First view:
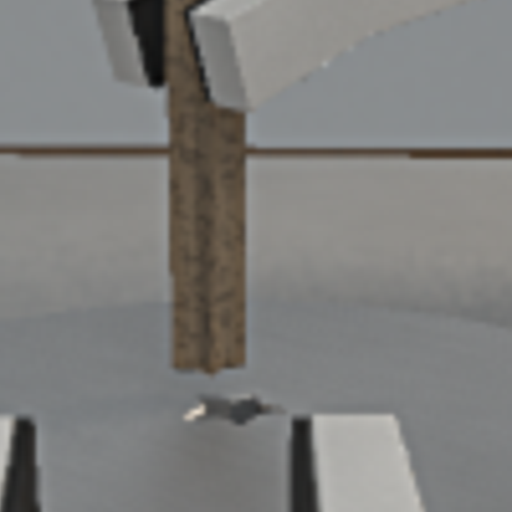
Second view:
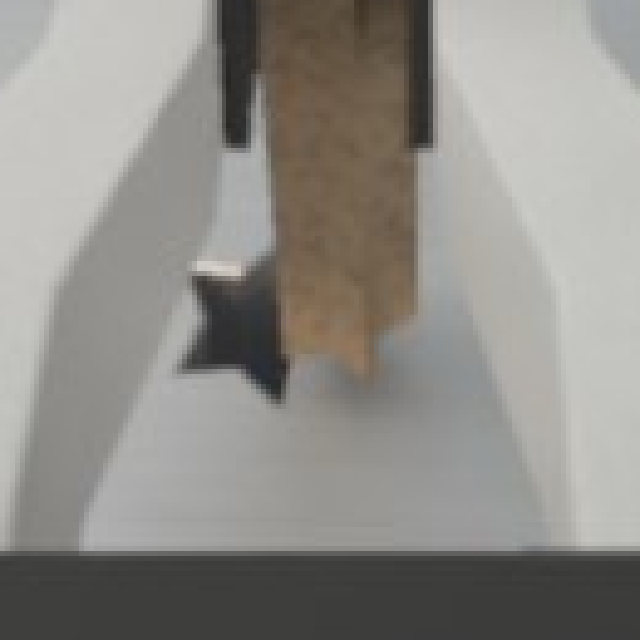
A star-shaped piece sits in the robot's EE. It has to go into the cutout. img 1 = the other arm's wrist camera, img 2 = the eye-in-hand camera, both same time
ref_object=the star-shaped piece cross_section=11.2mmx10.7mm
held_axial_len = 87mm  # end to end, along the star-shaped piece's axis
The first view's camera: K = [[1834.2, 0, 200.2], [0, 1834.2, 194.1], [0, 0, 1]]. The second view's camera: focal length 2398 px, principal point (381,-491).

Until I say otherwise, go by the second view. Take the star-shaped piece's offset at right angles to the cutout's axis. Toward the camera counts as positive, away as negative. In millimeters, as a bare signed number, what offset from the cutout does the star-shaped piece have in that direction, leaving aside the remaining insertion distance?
1.4

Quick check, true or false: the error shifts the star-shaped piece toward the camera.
True

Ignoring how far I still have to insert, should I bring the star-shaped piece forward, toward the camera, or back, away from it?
I should bring it back.

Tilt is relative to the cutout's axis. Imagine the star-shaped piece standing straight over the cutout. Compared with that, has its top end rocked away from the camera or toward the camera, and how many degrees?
Away from the camera, 3 degrees.

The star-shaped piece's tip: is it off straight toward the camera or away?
Toward, by 3°.

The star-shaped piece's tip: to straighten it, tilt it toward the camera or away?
Away, by 3°.

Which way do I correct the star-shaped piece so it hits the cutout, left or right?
left

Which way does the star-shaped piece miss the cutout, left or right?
right

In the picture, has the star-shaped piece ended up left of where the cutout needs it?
No

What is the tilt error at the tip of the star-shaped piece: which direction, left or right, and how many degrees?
Right, 4°
